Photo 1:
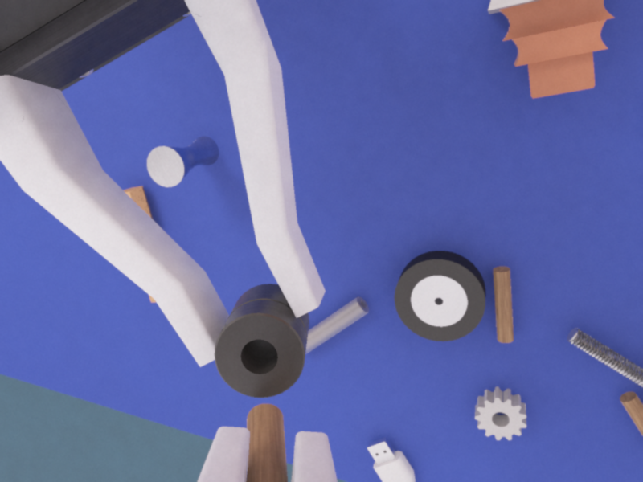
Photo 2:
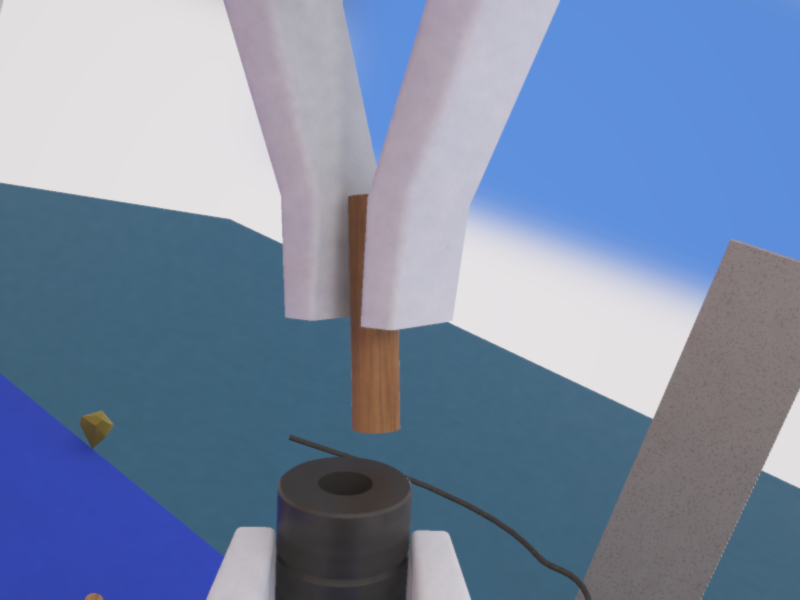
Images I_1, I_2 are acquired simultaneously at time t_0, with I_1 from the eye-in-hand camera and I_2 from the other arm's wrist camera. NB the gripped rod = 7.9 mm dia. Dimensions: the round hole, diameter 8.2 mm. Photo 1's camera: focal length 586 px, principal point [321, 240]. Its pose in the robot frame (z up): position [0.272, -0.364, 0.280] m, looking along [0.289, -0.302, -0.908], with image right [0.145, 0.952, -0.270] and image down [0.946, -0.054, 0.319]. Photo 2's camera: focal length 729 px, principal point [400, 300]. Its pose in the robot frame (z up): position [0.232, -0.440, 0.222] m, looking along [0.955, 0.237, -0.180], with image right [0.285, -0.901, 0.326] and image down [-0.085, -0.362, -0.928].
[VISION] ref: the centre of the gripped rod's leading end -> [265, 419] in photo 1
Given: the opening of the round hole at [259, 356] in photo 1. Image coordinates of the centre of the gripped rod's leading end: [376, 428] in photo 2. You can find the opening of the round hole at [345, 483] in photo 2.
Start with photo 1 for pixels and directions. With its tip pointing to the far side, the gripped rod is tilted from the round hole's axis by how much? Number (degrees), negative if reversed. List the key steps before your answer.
If it were straight, the gripped rod would be seen about 30° from end-on
It's seen about 35° from end-on
Its back end leans 35 - 30 = 5° to the far side, so its tip points to the near side
So: -5
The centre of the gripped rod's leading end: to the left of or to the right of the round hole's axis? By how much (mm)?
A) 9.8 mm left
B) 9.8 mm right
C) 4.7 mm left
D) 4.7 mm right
D
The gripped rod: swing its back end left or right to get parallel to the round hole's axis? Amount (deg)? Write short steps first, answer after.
Tip at [265, 419]
10 mm back along its center line: [265, 449]
If it were straight, that would be at [259, 444]
The difference has a component of 7.5 px right
At about 4.98 px/mm, that's 7.5 / 4.98 = 1.5 mm
Its back end leans asin(1.5 / 10) = 9° that way, so its tip points left
So: left, 9°
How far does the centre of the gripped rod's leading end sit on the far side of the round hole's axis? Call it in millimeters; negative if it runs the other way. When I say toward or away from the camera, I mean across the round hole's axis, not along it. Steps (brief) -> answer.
Photo 1: tip at [265, 419], round hole at [259, 356]
Photo 2: tip at [376, 428], round hole at [345, 483]
Let g be the gap along the axis, d the offset away from photo 1's camera, and s the offset to the right in photo 1
s ≈ 4.7 mm
In photo 1 it looks 12.3 mm out along the axis: 0.41 g + 0.91 d - 0.04 s = 12.3
In photo 2 it looks 8.9 mm out along the axis: 0.9 g + 0.31 d + 0.29 s = 8.9
Solving: g = 4.3 mm, d = 11.8 mm
So: 11.8
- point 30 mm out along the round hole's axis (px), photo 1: [237, 428]
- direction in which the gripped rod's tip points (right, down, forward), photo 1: [-0.10, -0.32, 0.94]
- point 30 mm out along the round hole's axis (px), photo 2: [353, 284]
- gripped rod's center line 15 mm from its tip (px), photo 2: [374, 336]
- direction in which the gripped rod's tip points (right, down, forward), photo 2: [0.02, 1.00, 0.04]
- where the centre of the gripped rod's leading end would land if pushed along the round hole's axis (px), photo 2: [375, 452]
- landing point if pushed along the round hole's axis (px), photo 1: [267, 409]
